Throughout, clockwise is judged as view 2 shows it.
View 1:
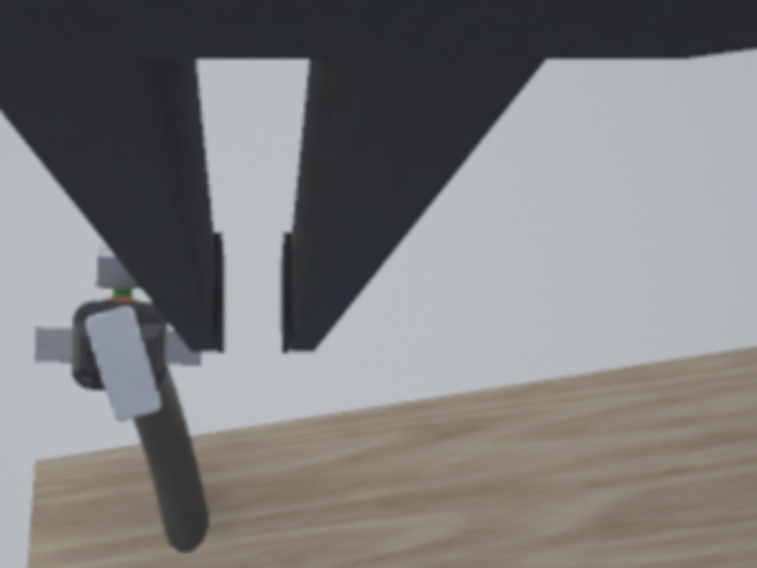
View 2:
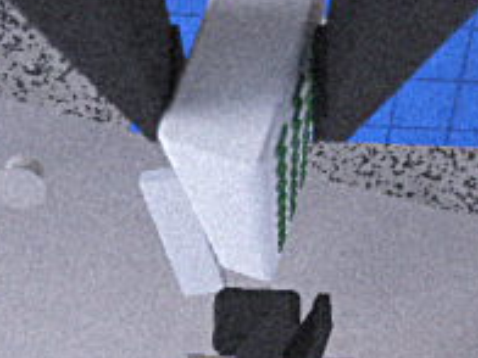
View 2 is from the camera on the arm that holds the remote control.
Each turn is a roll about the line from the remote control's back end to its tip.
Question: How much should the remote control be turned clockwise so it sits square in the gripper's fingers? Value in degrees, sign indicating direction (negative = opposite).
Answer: -18

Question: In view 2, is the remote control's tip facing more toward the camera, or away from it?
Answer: Away
